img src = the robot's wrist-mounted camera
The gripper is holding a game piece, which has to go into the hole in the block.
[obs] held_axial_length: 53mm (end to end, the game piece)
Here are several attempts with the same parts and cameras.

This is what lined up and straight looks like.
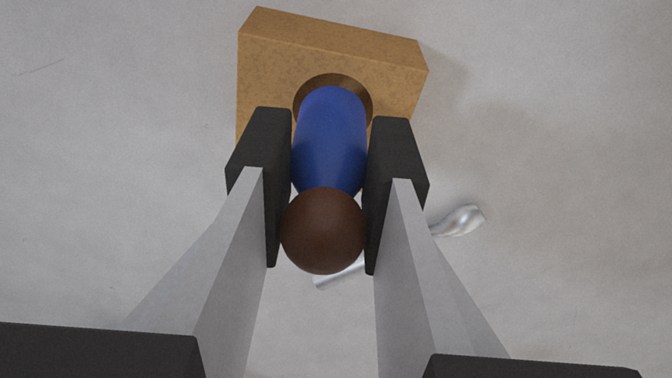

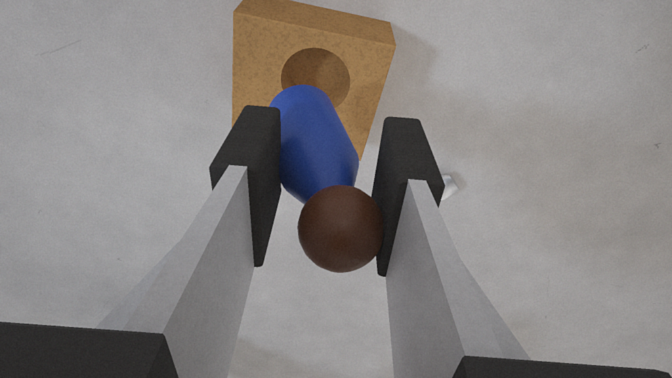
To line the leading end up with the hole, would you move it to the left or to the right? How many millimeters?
right, 3 mm
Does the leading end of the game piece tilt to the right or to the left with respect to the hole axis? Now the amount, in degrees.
left, 17 degrees
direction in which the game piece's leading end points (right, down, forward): [-0.25, -0.64, 0.72]

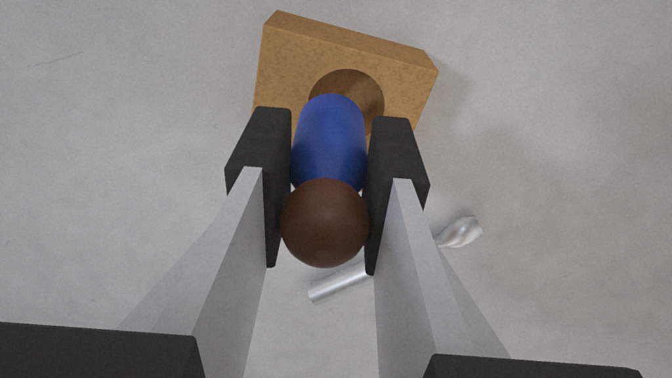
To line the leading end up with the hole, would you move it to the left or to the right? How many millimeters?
right, 4 mm
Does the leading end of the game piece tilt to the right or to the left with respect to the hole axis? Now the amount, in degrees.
0 degrees
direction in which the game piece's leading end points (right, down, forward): [0.03, -0.56, 0.83]
